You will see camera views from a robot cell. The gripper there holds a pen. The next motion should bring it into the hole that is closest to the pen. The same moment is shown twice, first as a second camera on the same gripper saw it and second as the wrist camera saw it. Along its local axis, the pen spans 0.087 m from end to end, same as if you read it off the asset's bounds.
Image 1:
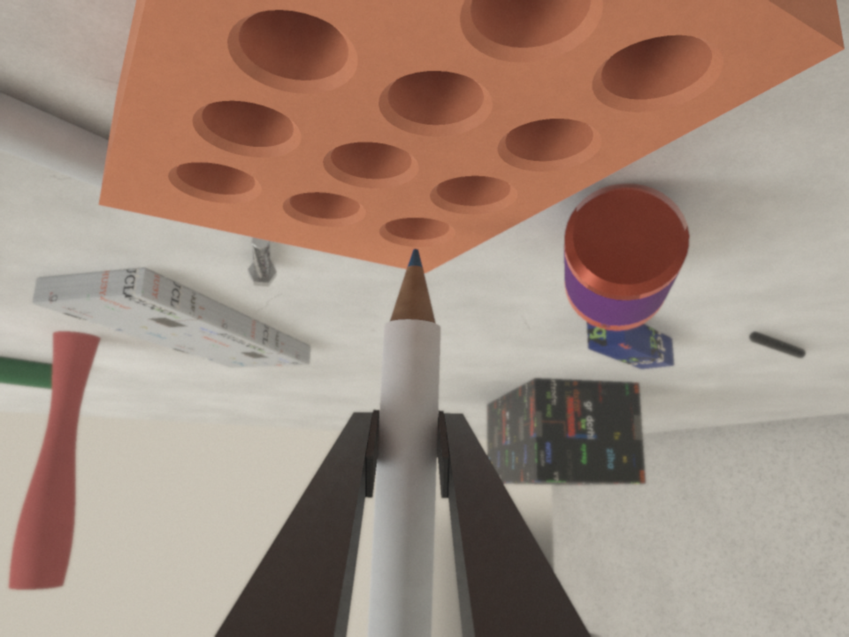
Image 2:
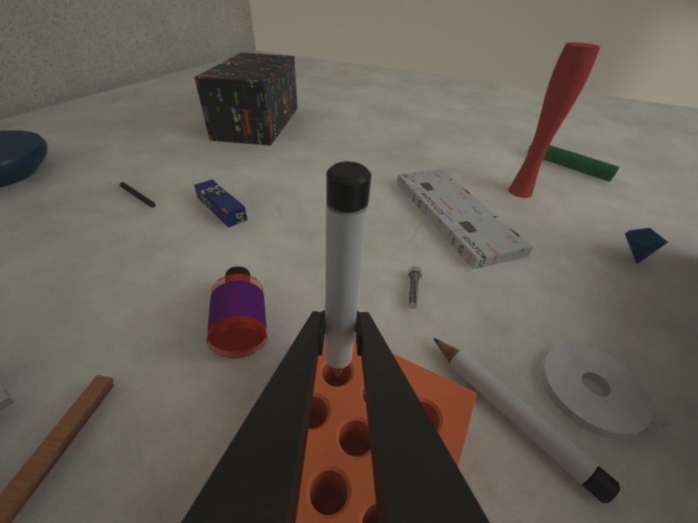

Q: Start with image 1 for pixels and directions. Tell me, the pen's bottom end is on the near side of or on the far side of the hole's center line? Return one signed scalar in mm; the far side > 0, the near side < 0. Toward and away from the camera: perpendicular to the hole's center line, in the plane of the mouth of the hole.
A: -6

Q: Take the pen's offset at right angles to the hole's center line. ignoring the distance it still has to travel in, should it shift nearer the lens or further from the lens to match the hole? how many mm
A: further from the lens, 6 mm

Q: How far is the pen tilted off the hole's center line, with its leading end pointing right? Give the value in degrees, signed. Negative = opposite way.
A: +1.0

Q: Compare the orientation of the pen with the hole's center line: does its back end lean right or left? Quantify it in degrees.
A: 1.0 degrees left
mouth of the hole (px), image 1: [417, 233]
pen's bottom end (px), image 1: [415, 249]
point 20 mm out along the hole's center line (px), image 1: [414, 334]
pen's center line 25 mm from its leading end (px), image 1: [410, 387]
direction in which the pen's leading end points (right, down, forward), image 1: [0.04, -0.97, 0.26]
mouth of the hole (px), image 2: [336, 371]
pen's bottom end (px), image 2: [337, 376]
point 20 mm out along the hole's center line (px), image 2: [337, 342]
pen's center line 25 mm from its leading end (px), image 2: [339, 338]
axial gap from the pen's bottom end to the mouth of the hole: 6 mm
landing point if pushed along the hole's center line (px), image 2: [337, 383]
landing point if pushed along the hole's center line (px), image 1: [416, 221]
